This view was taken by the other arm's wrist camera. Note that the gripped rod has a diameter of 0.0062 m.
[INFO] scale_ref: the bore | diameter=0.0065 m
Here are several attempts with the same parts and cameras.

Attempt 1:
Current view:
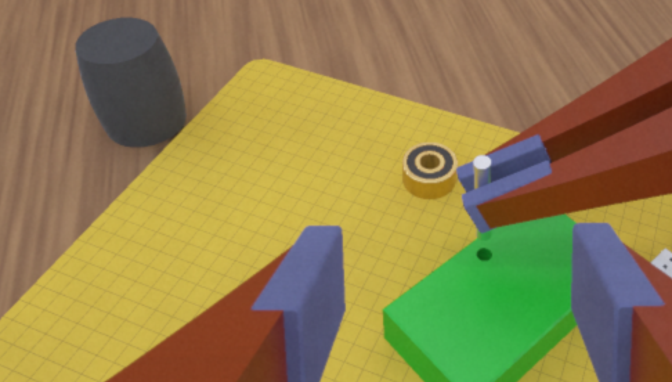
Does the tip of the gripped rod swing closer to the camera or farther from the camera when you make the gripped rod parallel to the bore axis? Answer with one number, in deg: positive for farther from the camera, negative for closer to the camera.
-3
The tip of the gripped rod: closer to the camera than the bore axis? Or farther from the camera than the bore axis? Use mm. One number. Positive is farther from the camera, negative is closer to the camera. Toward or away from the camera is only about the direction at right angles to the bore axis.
3
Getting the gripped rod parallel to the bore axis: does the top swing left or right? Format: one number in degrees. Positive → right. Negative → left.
5
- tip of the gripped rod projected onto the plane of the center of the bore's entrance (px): [482, 248]
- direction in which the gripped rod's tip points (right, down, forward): [0.04, 0.68, 0.73]

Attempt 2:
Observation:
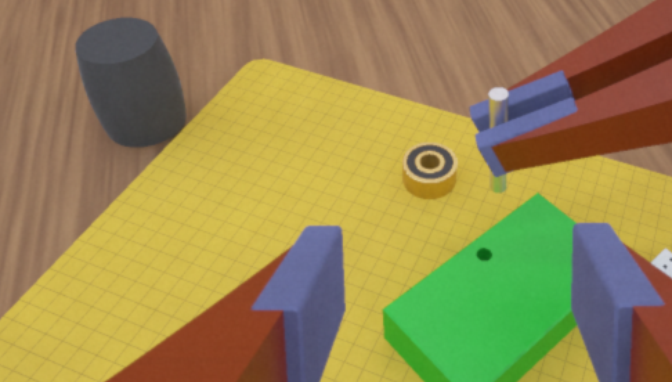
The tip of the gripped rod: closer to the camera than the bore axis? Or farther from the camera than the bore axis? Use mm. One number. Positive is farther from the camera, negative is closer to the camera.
0
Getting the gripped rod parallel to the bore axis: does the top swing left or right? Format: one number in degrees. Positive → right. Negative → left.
5
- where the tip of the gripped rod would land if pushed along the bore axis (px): [488, 255]
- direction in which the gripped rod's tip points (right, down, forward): [0.03, 0.72, 0.70]

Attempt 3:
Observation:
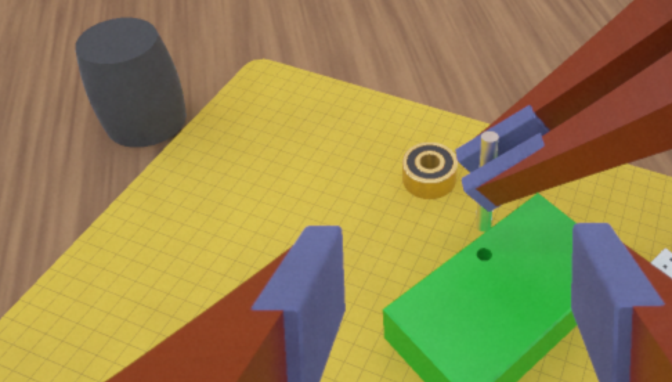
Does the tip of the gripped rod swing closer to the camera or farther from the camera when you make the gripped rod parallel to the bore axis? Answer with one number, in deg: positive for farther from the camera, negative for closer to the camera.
8
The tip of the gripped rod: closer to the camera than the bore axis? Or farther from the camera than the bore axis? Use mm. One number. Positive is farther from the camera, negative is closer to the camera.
3
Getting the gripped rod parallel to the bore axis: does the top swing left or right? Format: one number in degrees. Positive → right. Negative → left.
2
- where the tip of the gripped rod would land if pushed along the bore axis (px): [480, 248]
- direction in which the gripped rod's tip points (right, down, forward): [-0.03, 0.80, 0.60]
